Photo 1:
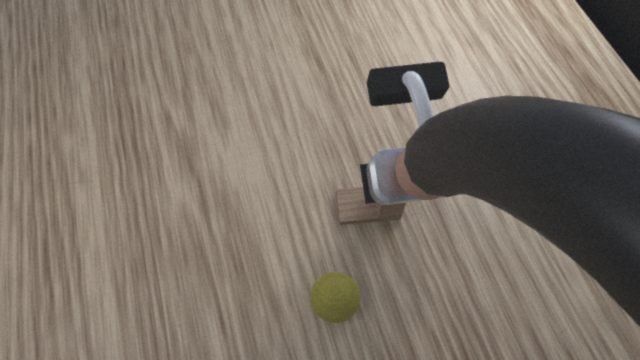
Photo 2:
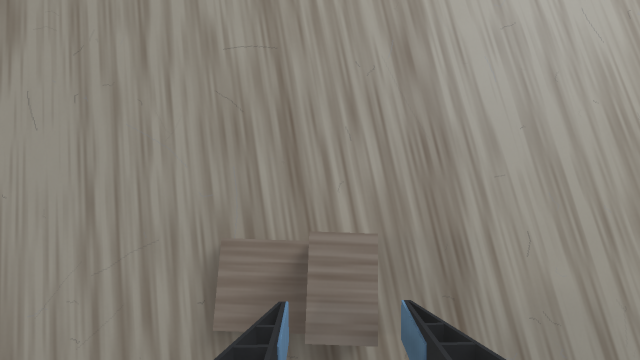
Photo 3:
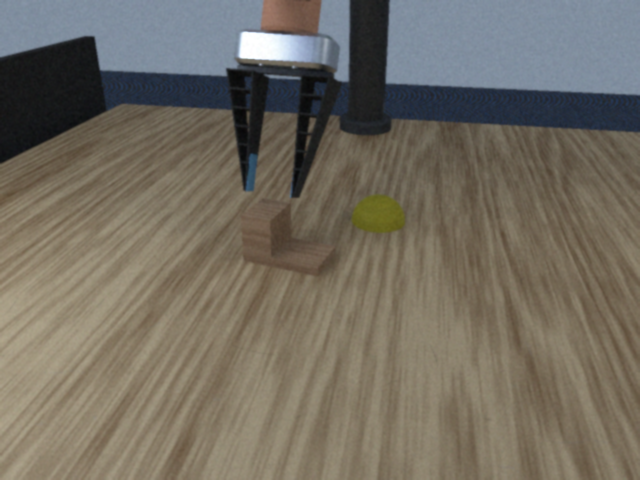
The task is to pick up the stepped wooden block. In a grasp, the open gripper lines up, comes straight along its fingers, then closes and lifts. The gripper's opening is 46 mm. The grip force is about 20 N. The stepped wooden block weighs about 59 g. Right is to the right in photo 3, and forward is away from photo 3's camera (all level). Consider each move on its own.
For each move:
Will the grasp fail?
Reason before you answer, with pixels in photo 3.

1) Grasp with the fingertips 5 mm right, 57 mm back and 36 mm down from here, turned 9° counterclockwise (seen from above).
Open fingertips: [249, 251] and [297, 255]
Their height above the table: 24 mm
Way in: a finger hits the stepped wooden block at [253, 218].
Answer: Yes

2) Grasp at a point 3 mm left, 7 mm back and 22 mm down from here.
Open fingertips: [248, 213] and [290, 220]
Their height above the table: 38 mm
Way in: clear.
The fingers overlap it by 15 mm from their tips.
Width at the pads: 31 mm
Once gripped, the pads press on it head-on.
Weight: about 59 g
Center of mass: [276, 237]
The pads can hold that.
Answer: No

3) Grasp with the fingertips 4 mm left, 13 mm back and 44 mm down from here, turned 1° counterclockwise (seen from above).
Open fingertips: [247, 235] and [288, 242]
Their height above the table: 16 mm
Way in: clear.
The fingers overlap it by 39 mm from their tips.
Width at the pads: 32 mm
Once gripped, the pads press on it head-on.
Weight: about 59 g
Center of mass: [276, 237]
The pads can hold that.
Answer: No

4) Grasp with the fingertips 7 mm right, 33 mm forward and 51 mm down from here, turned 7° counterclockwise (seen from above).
Open fingertips: [261, 224] and [302, 228]
Their height above the table: 9 mm
Way in: clear.
Between the pads: nothing. They close 14 mm to the side of it.
Answer: Yes

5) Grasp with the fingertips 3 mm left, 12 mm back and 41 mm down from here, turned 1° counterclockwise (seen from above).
Open fingertips: [248, 232] and [290, 239]
Their height above the table: 19 mm
Way in: clear.
The fingers overlap it by 36 mm from their tips.
Width at the pads: 32 mm
Once gripped, the pads press on it head-on.
Weight: about 59 g
Center of mass: [276, 237]
The pads can hold that.
Answer: No
